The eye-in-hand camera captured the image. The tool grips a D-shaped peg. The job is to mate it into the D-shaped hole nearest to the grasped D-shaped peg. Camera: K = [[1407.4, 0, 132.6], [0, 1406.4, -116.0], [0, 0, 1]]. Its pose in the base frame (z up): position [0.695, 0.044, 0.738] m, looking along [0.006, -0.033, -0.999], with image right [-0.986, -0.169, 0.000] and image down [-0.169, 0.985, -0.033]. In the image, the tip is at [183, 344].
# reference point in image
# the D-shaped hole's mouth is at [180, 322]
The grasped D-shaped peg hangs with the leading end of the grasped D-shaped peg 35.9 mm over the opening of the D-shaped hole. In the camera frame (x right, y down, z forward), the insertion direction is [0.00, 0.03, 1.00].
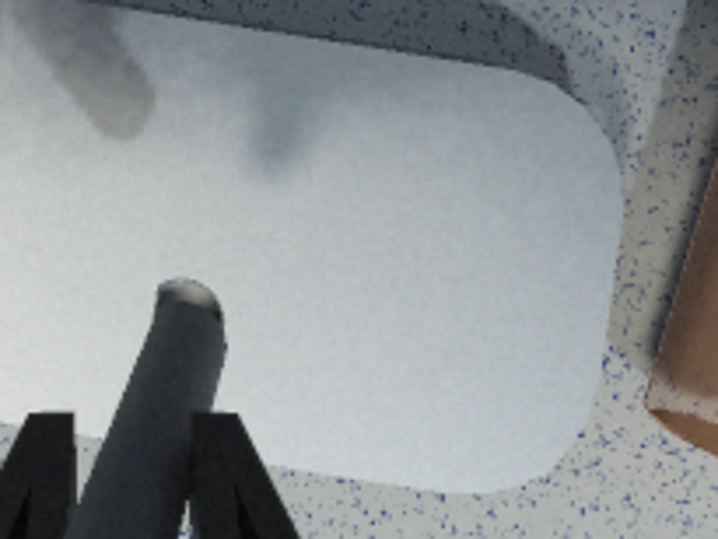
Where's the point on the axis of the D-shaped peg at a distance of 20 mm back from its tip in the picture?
[154, 428]
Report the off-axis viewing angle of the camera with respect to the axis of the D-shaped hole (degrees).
16
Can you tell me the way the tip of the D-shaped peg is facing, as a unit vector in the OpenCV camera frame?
[0.17, -0.09, 0.98]
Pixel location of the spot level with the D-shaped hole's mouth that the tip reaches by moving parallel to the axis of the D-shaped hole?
[173, 267]
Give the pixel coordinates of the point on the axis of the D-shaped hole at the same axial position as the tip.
[191, 412]
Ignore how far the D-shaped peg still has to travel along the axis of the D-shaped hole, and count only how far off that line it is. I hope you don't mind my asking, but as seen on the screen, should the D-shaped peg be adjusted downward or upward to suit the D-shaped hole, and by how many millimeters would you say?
Downward, 7.5 mm
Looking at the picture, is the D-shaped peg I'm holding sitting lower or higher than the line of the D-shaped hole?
higher
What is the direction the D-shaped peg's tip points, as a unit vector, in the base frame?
[-0.15, -0.15, -0.98]
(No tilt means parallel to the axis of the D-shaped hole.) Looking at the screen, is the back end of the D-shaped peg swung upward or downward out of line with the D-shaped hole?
downward
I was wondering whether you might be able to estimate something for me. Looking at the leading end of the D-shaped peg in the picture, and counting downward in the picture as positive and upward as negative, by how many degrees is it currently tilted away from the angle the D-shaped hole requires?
-7°
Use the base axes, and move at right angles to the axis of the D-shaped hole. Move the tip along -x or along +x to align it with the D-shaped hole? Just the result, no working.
-x
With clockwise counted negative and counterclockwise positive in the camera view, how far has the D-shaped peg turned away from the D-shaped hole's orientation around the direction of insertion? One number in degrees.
+9°
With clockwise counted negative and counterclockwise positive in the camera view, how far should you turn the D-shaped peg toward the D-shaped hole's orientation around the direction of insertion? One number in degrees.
-9°
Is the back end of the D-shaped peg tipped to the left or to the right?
left
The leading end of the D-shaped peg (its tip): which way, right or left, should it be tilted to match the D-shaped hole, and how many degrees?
Left, 10°
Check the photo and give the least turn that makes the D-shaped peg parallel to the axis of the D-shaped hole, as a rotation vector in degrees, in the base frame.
[9, -9, 0]
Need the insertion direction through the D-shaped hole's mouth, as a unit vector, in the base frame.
[0.00, 0.00, -1.00]
